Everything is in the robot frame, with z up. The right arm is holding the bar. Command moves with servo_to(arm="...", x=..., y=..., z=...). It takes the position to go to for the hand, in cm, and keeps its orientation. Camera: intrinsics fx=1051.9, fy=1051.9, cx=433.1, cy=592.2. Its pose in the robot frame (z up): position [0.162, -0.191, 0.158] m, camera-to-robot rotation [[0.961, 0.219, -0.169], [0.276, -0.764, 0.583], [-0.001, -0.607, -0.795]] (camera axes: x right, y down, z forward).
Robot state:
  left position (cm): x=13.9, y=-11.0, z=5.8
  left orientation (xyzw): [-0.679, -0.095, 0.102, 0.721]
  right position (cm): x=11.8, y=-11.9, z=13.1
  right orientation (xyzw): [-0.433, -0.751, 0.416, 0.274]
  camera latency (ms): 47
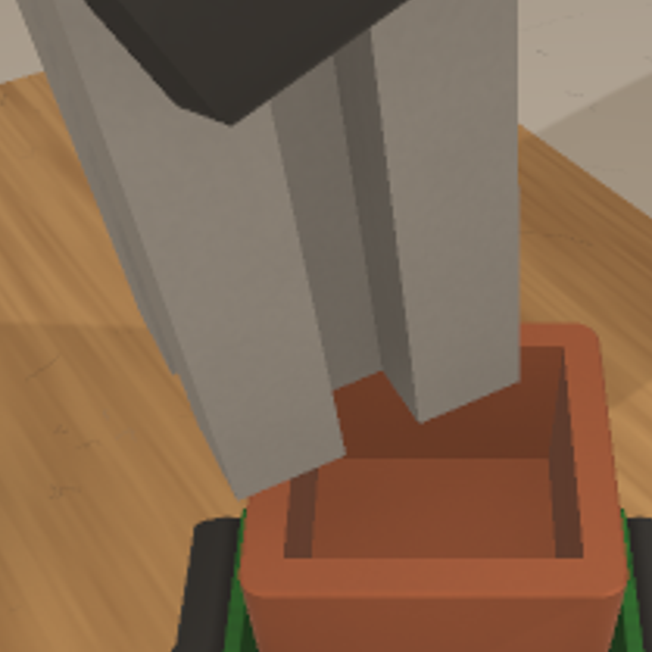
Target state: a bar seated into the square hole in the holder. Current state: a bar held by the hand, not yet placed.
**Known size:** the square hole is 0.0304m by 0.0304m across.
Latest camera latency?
47 ms
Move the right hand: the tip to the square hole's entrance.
servo_to(arm="right", x=13.0, y=-11.9, z=12.0)
